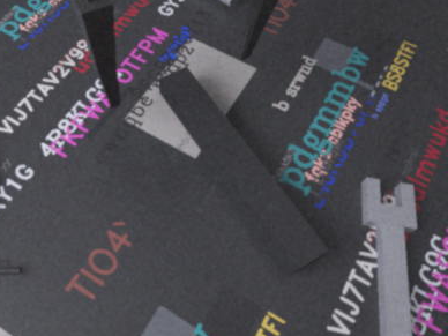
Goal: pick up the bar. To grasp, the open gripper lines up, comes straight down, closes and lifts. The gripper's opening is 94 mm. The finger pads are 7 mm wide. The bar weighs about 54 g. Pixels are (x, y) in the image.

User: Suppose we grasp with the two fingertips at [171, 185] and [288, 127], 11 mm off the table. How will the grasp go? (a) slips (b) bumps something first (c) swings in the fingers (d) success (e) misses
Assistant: d
